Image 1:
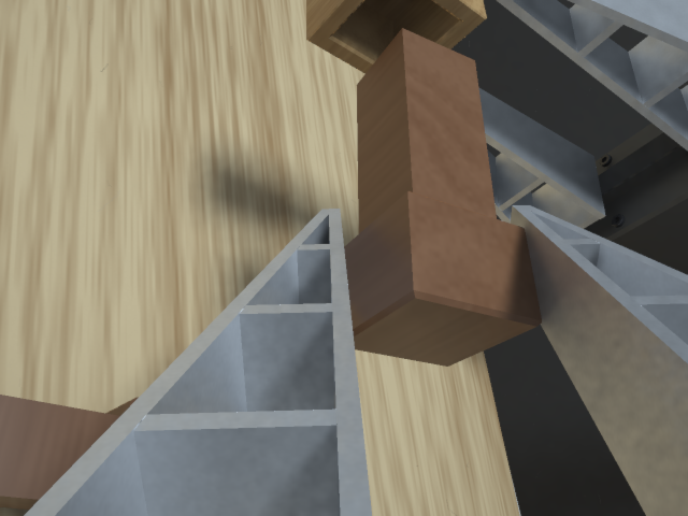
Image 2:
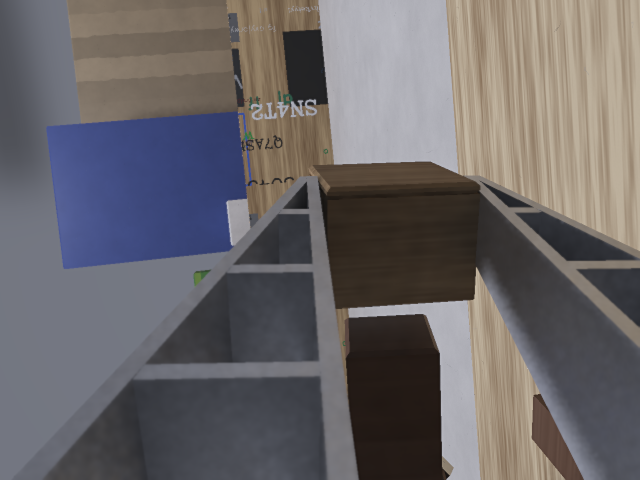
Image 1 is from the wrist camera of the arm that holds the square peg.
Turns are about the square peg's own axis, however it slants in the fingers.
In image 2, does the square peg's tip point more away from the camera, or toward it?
Toward
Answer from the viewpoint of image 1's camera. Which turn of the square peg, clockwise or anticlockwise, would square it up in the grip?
Anticlockwise
